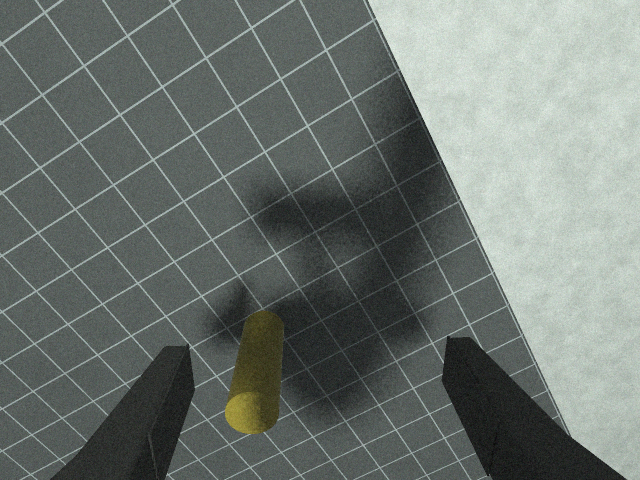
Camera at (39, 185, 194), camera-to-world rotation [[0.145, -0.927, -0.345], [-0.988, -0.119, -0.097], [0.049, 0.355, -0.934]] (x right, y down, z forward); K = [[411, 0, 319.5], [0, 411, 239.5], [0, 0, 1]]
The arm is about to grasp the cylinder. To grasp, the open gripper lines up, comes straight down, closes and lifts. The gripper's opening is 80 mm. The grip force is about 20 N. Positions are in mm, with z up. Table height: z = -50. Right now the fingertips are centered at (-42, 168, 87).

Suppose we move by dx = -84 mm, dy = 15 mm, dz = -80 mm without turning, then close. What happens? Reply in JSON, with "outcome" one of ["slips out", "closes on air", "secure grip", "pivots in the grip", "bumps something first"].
{"outcome": "secure grip"}
